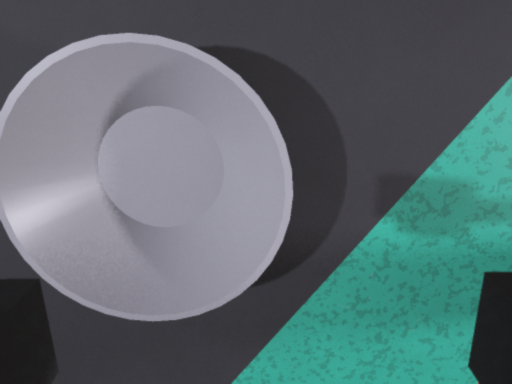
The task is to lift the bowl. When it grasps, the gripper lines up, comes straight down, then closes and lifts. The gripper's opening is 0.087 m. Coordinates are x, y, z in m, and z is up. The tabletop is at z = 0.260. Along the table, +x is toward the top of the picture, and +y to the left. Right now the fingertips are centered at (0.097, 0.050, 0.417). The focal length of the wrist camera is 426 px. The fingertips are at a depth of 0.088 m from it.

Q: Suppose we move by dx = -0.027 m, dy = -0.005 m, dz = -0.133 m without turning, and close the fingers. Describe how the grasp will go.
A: It swings in the fingers, since they grip too far from its center of mass.

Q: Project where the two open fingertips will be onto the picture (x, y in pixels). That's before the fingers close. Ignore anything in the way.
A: (186, 210) and (352, 207)

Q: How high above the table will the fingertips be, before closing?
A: 0.023 m
